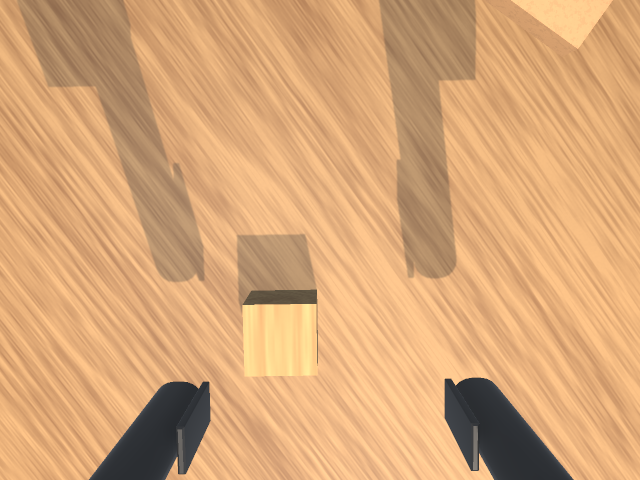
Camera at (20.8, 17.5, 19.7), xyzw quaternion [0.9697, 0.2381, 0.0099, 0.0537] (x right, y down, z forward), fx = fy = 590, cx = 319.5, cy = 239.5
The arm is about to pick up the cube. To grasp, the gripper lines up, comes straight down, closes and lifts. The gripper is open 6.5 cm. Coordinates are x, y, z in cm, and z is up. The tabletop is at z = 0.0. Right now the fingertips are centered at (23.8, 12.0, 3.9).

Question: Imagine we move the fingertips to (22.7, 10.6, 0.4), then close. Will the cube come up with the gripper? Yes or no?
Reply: No

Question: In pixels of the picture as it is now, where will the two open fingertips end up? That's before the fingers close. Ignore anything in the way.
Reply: (182, 383) and (373, 380)
